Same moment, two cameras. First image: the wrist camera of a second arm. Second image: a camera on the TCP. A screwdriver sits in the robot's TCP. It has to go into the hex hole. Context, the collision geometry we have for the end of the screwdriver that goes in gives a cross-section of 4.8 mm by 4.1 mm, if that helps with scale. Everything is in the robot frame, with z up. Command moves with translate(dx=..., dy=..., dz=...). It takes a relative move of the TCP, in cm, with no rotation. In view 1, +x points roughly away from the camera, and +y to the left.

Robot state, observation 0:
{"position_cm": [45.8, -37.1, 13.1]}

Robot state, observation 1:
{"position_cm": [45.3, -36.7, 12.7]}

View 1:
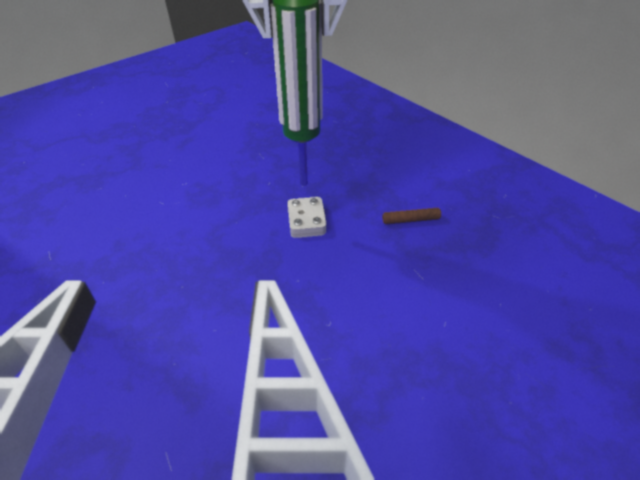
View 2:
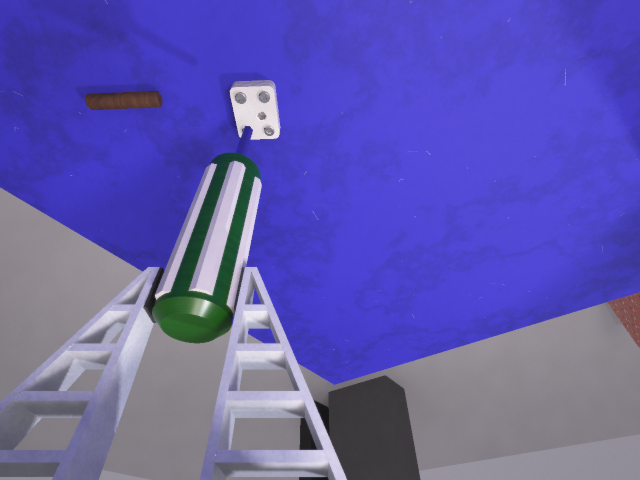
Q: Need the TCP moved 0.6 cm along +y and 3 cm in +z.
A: translate(dx=0.0, dy=0.6, dz=3.0)
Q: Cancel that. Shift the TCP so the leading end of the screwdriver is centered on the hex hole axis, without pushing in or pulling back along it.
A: translate(dx=0.7, dy=0.4, dz=0.0)
